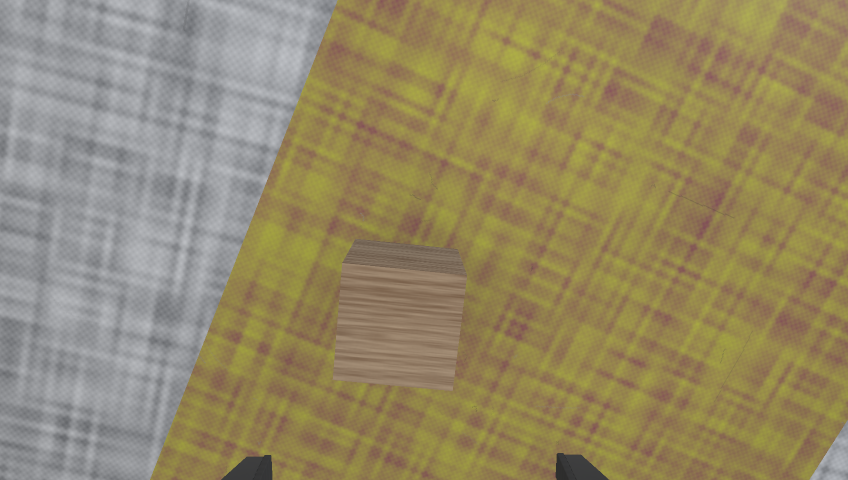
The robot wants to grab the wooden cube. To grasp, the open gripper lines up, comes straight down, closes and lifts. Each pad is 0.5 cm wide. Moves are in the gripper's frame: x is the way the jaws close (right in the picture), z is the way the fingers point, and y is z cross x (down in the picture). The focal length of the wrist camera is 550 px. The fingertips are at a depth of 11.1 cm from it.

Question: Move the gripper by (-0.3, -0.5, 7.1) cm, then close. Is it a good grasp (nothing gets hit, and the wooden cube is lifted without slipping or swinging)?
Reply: Yes
